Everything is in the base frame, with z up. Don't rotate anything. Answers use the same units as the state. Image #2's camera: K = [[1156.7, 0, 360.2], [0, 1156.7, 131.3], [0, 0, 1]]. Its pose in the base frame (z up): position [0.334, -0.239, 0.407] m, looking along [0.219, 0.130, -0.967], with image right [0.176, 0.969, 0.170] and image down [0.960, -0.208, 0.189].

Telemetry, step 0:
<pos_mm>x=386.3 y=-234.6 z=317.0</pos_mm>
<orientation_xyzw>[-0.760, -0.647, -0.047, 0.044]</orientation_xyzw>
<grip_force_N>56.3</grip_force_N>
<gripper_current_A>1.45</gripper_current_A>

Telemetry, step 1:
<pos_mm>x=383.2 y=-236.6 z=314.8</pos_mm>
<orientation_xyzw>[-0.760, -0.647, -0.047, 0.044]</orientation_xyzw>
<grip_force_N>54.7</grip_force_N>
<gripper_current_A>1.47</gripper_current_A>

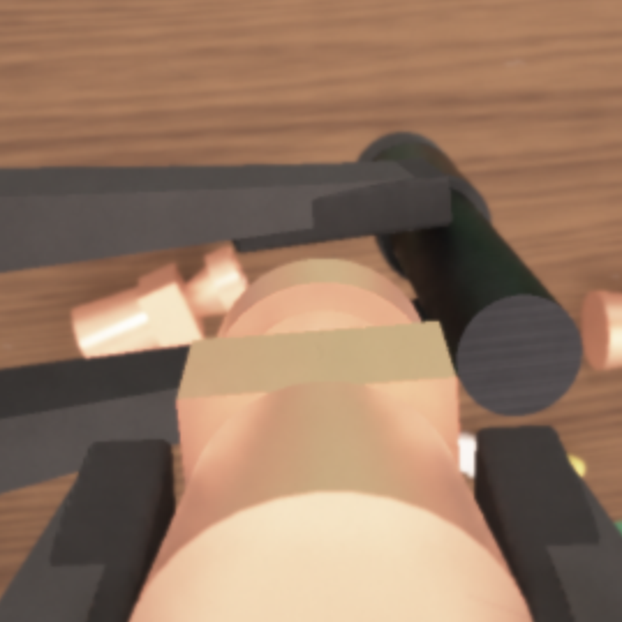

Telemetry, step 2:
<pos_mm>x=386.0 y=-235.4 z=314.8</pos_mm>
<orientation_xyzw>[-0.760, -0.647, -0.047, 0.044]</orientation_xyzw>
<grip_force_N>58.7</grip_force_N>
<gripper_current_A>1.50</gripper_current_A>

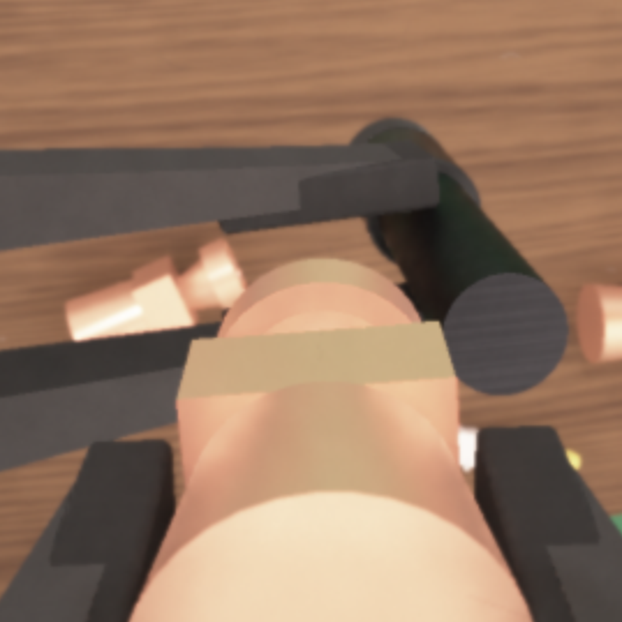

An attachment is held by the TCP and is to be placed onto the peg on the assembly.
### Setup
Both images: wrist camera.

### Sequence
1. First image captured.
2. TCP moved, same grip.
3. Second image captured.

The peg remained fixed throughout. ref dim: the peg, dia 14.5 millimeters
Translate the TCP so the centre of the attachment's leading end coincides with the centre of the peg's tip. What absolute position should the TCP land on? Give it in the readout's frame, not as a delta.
x=388.4 y=-214.7 z=314.7
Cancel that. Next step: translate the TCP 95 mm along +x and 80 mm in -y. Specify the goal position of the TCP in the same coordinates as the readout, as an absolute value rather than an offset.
x=481.0 y=-315.4 z=314.8
